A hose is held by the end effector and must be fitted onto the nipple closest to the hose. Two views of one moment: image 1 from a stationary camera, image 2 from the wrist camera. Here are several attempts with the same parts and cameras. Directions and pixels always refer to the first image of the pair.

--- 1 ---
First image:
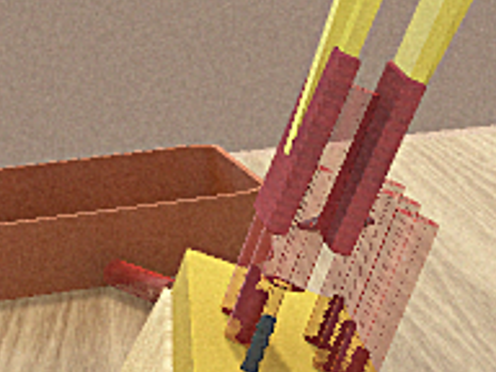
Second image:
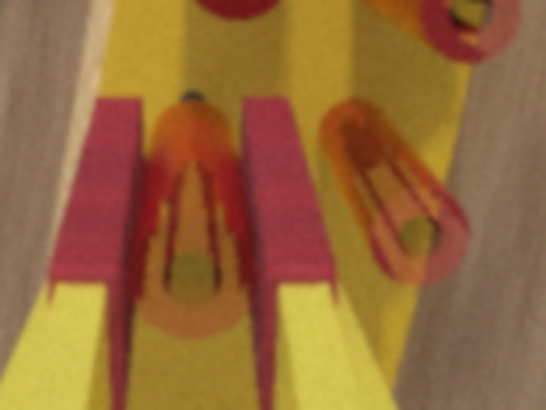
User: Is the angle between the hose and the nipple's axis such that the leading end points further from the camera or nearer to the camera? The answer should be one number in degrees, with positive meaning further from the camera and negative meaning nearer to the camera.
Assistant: 0
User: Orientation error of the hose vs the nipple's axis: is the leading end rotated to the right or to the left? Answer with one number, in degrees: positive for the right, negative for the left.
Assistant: 0
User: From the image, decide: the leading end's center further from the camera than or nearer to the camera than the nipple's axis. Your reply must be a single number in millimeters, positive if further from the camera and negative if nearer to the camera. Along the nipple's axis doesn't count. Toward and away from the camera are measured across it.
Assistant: 0.0
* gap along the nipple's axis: 7.9 mm

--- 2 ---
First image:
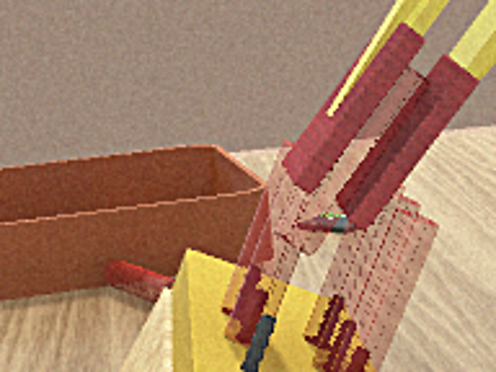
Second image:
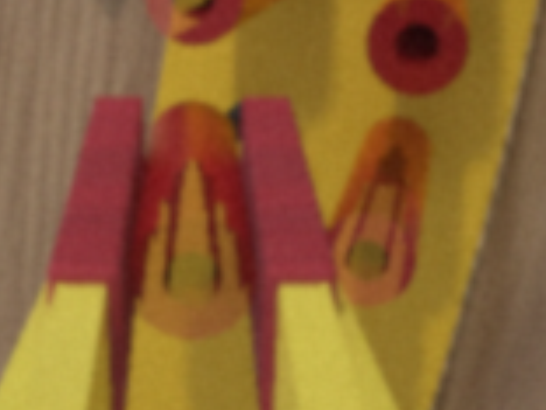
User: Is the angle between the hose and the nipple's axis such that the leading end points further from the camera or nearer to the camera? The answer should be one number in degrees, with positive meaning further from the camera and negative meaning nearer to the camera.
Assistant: -6
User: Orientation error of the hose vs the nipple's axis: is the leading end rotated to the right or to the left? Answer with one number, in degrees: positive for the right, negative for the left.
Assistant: -13
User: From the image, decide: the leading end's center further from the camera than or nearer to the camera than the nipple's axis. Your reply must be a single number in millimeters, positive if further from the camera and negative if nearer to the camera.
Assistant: 3.1
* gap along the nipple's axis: 16.3 mm

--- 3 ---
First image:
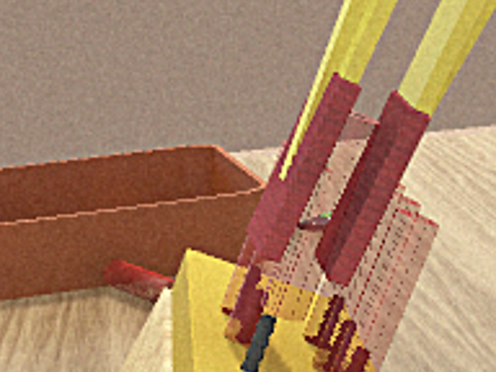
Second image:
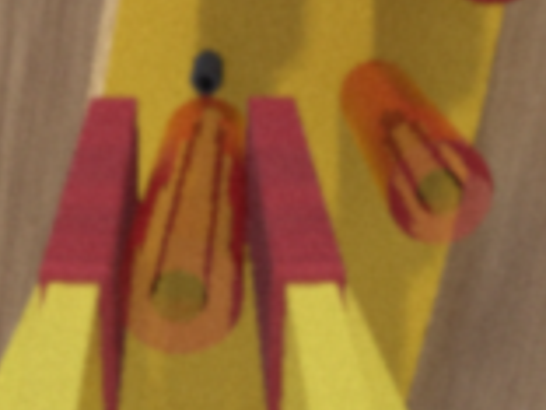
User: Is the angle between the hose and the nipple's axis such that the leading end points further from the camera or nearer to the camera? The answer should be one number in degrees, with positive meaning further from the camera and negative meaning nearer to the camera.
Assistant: 3
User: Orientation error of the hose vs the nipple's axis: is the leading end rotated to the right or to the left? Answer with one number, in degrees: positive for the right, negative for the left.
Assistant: 1
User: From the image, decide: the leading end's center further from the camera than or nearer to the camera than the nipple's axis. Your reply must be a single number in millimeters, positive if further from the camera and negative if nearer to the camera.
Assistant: -5.3
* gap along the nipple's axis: 3.1 mm
